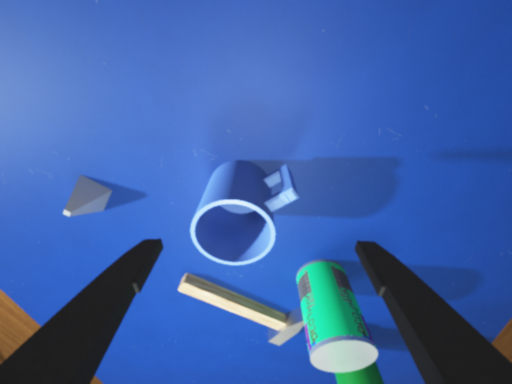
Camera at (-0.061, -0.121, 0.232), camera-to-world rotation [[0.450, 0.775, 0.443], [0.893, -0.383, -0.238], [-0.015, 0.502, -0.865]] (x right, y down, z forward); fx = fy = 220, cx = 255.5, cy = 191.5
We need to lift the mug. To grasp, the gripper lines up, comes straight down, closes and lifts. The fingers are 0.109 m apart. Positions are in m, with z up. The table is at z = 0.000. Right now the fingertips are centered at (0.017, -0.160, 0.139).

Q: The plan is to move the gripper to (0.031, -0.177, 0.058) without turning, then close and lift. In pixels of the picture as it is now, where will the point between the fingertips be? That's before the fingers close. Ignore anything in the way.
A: (249, 198)

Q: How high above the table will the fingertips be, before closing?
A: 0.058 m

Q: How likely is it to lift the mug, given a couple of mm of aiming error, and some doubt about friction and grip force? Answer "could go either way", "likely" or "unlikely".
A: likely

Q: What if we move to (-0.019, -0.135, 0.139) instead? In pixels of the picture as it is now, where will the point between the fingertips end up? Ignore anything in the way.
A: (272, 172)

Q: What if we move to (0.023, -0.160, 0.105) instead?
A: (262, 215)

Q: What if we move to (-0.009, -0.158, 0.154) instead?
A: (237, 226)

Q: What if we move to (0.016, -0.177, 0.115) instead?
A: (235, 224)

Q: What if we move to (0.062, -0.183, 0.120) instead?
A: (257, 275)

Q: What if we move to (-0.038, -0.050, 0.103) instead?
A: (415, 35)

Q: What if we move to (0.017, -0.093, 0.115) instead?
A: (361, 177)

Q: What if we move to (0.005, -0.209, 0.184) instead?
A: (139, 337)
